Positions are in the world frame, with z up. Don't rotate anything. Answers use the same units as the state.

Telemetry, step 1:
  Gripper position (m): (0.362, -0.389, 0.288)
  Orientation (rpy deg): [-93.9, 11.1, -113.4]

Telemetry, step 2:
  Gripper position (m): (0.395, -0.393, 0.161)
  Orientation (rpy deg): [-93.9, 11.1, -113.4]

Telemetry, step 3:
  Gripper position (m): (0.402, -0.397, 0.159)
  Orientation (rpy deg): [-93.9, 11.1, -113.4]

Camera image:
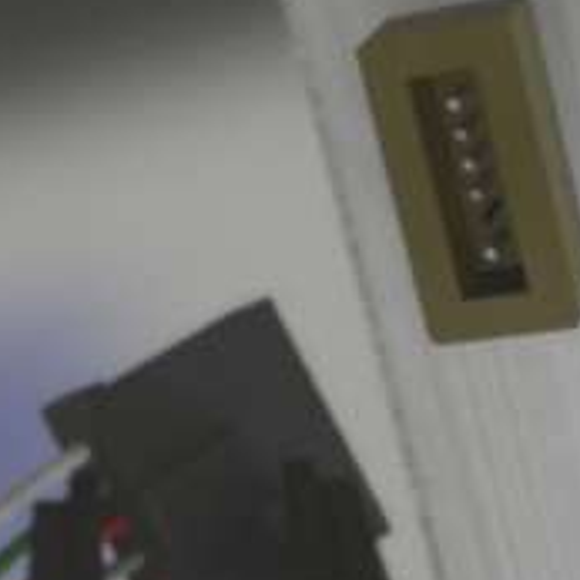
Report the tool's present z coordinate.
0.159 m
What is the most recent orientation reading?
[-93.9, 11.1, -113.4]
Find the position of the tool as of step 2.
(0.395, -0.393, 0.161)
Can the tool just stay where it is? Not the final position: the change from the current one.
(0.000, 0.000, 0.000)
